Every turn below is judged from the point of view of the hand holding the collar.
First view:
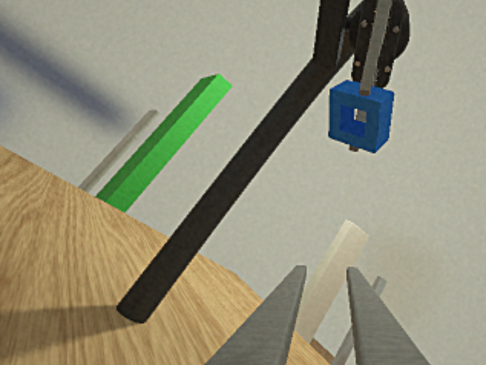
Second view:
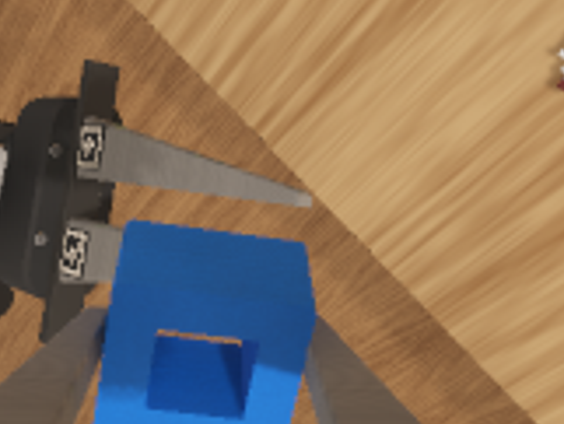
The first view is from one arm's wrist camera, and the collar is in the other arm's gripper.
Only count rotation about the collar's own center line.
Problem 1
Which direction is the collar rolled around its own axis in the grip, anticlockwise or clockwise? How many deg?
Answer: 6.7 degrees clockwise
